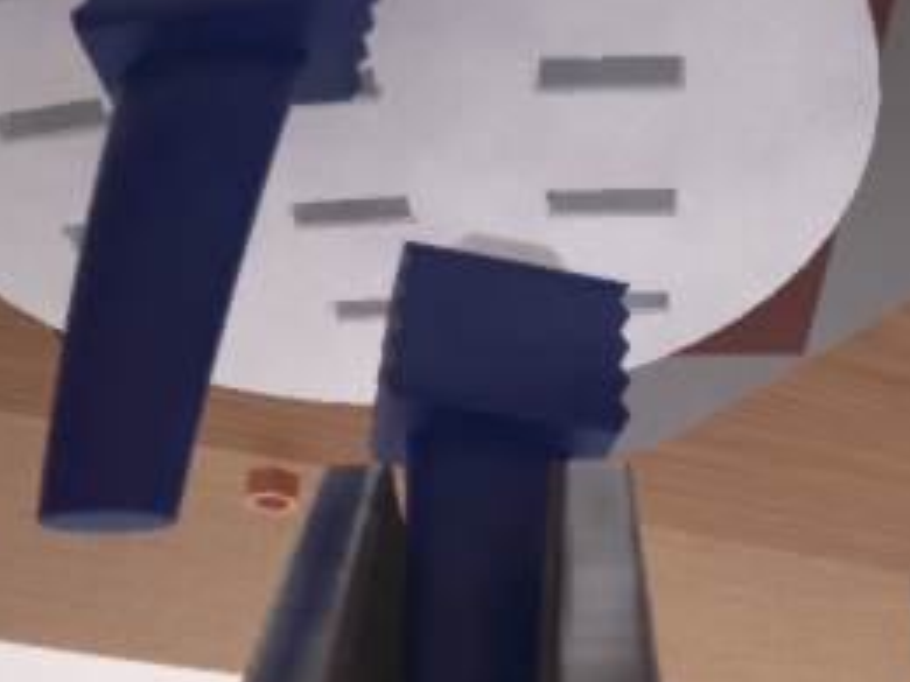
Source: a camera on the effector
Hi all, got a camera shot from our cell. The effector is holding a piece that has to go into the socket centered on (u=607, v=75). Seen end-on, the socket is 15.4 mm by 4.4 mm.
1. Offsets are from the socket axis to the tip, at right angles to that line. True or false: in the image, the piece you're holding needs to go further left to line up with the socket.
False

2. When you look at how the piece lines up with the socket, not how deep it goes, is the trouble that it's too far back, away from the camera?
Yes

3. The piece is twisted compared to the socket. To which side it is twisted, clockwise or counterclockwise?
Clockwise

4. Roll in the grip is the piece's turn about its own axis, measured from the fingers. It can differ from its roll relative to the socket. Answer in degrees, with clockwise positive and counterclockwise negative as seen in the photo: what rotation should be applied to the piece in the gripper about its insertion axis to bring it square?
-19°

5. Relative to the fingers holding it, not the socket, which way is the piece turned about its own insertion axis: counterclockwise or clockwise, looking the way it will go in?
Clockwise

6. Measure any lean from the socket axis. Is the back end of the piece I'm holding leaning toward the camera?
Yes.

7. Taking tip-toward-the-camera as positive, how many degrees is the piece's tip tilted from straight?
-6 degrees

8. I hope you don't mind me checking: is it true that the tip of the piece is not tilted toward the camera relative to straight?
Yes
